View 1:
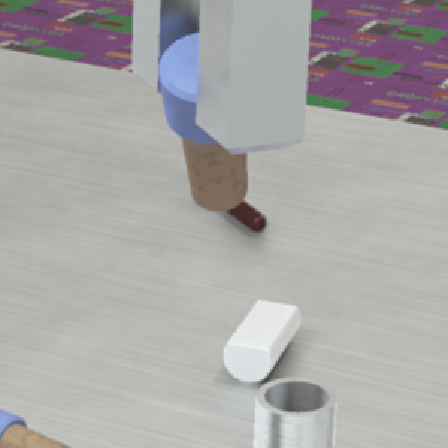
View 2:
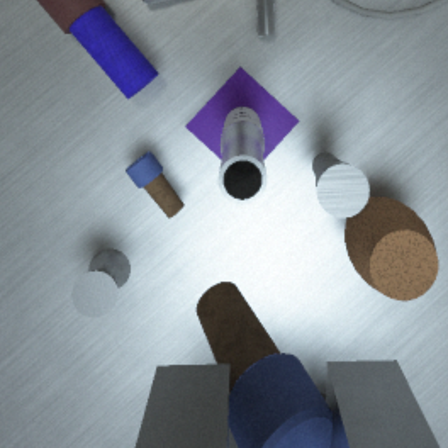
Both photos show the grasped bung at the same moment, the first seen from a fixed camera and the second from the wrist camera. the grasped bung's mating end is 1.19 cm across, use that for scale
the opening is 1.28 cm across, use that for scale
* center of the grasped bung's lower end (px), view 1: (219, 188)
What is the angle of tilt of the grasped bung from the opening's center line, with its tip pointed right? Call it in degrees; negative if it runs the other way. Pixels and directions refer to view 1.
4
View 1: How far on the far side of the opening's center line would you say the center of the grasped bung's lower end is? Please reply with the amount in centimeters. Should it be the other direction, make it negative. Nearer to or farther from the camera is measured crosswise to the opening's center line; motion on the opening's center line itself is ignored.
-0.2
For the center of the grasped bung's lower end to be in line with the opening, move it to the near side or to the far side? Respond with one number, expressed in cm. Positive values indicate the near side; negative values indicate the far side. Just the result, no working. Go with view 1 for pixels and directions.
-0.2
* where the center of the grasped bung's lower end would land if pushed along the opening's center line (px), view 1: (210, 398)
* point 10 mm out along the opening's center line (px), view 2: (242, 189)
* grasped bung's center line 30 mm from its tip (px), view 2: (282, 424)
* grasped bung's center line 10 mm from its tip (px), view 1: (216, 155)
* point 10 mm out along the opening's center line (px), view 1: (299, 350)
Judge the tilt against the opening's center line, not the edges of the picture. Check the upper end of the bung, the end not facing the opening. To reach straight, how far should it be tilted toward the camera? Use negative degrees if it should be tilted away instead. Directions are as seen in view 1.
-31°
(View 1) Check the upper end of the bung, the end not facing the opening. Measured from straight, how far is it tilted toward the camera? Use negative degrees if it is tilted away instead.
31°
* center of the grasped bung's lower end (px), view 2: (218, 301)
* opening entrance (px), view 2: (242, 180)
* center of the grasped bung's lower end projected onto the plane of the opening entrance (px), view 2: (224, 230)
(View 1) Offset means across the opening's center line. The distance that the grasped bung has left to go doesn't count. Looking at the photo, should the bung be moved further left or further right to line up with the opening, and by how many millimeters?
Further right, 17 mm
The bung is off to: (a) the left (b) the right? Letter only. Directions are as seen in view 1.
a
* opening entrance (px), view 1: (296, 396)
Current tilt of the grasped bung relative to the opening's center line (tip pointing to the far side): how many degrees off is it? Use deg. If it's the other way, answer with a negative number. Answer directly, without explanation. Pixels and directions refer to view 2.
-17
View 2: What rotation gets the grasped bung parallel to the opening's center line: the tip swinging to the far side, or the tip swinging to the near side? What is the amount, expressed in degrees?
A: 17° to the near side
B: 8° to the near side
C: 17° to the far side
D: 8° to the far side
C
